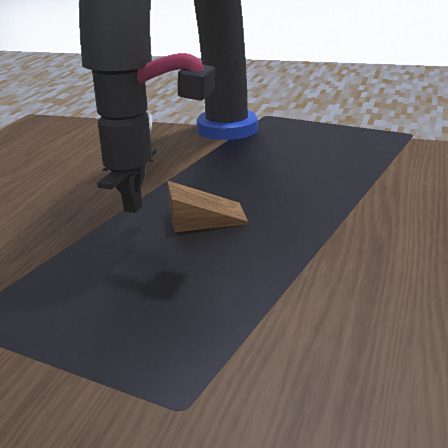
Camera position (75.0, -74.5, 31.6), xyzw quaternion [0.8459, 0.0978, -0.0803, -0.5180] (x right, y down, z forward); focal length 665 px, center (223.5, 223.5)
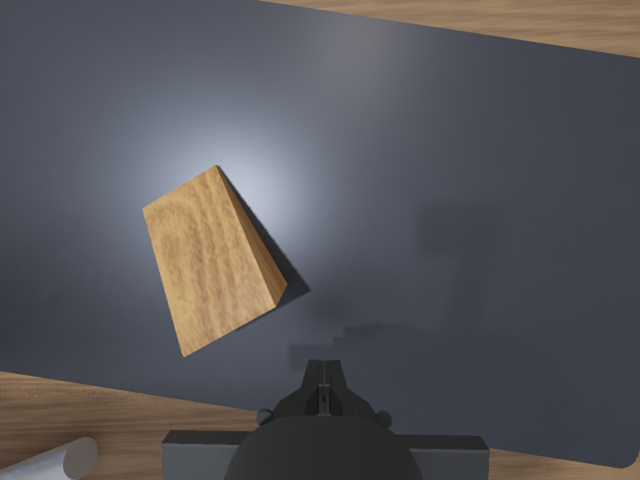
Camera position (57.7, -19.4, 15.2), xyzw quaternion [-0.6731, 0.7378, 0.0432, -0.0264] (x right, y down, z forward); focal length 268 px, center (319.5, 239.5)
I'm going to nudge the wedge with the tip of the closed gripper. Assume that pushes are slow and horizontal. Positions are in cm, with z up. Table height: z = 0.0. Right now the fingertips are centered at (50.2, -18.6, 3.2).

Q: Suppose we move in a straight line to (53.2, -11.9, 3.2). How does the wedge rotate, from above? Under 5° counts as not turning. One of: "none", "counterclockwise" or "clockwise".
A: clockwise

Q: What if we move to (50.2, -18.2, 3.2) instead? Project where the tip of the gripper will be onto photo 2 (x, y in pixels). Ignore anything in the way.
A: (315, 373)
